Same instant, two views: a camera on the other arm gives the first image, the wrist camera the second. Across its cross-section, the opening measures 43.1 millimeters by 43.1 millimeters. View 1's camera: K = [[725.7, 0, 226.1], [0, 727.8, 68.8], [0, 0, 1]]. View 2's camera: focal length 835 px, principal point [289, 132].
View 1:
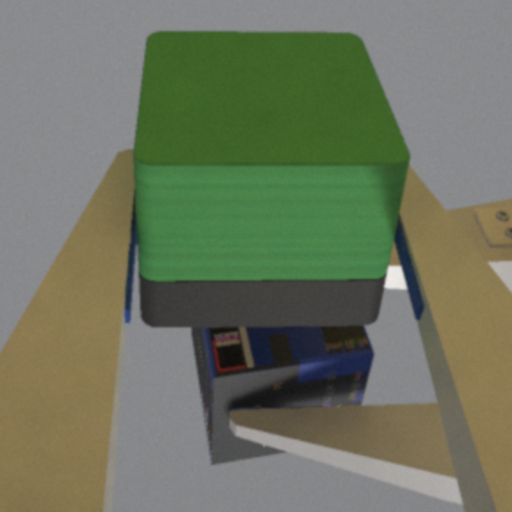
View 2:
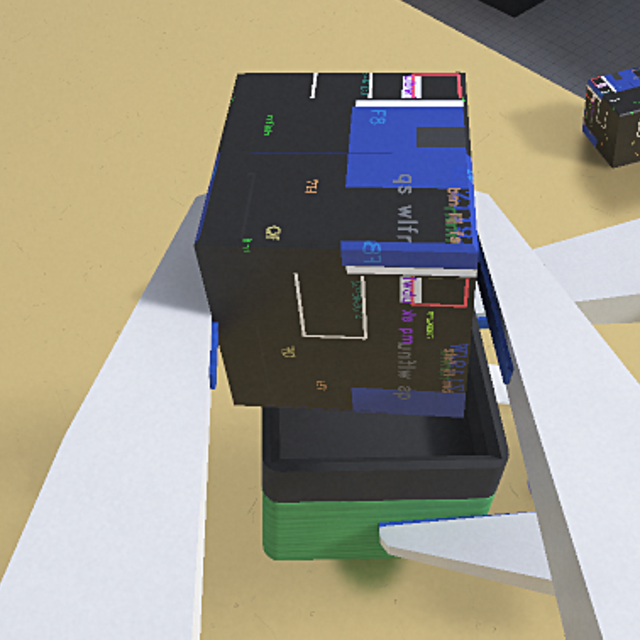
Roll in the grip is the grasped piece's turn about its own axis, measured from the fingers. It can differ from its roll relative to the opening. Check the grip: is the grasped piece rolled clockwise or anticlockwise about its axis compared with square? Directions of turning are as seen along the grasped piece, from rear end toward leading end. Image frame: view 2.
Clockwise
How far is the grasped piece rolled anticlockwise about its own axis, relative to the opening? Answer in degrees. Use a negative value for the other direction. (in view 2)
-8
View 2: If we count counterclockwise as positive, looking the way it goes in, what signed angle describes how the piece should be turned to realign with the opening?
8°
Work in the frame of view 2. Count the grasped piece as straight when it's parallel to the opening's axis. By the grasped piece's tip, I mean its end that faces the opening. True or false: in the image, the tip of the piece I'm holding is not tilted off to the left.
True
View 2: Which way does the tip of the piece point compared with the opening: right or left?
Right
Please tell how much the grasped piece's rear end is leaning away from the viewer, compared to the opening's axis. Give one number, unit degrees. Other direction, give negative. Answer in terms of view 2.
-2
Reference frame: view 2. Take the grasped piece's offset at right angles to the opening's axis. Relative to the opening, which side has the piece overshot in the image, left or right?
Left
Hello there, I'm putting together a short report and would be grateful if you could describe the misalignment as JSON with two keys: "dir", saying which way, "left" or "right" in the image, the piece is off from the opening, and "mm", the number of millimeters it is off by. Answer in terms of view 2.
{"dir": "left", "mm": 5.6}
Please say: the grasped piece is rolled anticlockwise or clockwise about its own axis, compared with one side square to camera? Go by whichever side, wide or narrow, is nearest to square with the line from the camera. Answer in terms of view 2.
Clockwise
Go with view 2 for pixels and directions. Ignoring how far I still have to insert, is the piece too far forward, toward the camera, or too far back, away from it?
It's too far forward.
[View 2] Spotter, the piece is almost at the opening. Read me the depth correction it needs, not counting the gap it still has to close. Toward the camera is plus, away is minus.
-9.4 mm
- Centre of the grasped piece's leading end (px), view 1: [276, 293]
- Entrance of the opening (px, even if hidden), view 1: [253, 239]
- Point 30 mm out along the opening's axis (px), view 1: [247, 325]
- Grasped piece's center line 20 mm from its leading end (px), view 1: [272, 337]
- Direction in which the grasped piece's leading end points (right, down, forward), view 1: [0.02, -0.80, -0.60]
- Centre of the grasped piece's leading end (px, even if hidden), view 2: [352, 318]
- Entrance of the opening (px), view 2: [374, 361]
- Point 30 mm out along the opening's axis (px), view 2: [387, 274]
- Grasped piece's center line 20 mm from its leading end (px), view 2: [348, 252]
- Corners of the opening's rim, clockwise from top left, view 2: [276, 286], [453, 284], [490, 450], [280, 454]
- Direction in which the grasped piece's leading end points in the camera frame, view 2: [0.09, 0.75, 0.66]
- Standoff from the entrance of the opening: 26.6 mm
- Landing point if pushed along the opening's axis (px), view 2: [344, 394]
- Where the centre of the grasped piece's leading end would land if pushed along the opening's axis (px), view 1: [283, 218]
